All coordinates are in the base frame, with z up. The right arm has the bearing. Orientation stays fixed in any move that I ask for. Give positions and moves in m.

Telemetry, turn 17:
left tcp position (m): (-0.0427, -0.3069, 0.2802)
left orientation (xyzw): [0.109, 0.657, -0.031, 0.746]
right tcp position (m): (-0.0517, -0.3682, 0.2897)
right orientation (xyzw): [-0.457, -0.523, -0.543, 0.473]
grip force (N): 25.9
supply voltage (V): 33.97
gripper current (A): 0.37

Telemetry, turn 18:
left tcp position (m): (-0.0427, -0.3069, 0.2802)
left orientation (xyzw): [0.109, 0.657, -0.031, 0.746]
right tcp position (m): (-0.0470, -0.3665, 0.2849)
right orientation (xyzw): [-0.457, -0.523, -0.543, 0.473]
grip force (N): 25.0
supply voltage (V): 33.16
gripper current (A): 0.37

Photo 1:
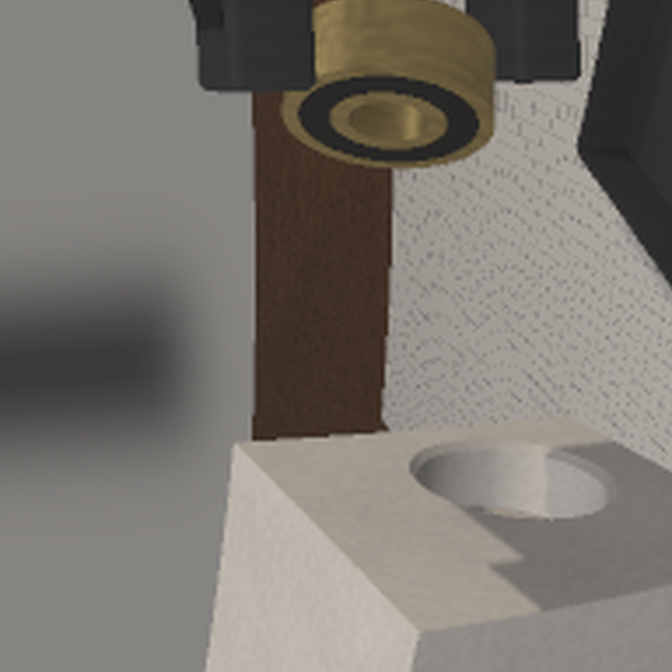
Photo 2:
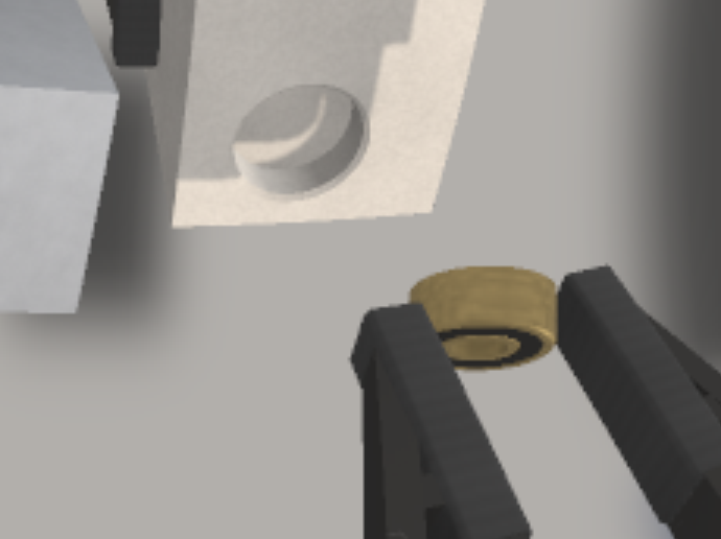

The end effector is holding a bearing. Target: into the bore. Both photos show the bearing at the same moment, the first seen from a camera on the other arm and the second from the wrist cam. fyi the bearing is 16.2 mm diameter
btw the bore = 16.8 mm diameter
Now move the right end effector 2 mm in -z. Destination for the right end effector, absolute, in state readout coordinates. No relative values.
(-0.0470, -0.3665, 0.2829)
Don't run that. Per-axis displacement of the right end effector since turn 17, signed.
(0.0047, 0.0017, -0.0048)
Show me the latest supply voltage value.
33.16 V
